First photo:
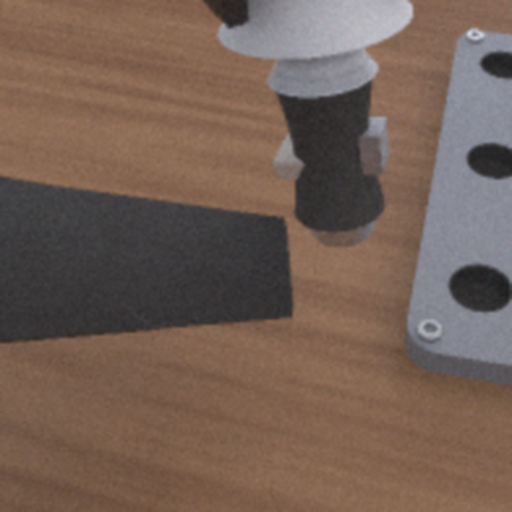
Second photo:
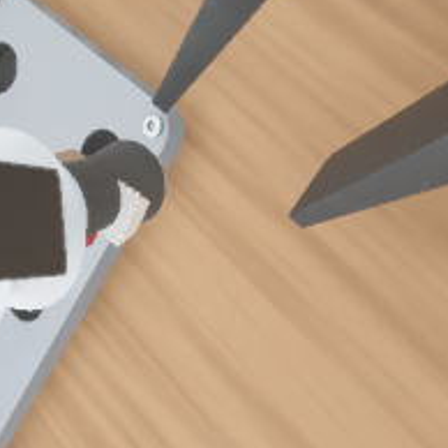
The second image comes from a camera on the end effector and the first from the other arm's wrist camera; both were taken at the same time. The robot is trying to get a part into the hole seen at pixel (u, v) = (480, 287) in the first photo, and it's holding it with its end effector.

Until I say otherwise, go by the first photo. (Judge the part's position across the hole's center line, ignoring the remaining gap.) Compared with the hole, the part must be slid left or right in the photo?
Right
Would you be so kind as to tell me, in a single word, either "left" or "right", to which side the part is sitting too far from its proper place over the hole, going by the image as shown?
left
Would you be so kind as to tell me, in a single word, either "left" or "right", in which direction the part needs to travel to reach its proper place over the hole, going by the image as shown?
right
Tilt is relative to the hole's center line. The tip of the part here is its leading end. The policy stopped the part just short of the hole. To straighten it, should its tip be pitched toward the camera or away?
Its tip should be pitched away from the camera.
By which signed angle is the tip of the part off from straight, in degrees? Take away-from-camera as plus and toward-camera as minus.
-10°
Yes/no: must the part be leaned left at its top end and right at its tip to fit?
no
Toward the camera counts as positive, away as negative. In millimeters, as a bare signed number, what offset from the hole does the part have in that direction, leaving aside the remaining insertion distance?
12.3
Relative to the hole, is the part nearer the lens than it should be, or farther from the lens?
Nearer
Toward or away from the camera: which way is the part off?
Toward the camera
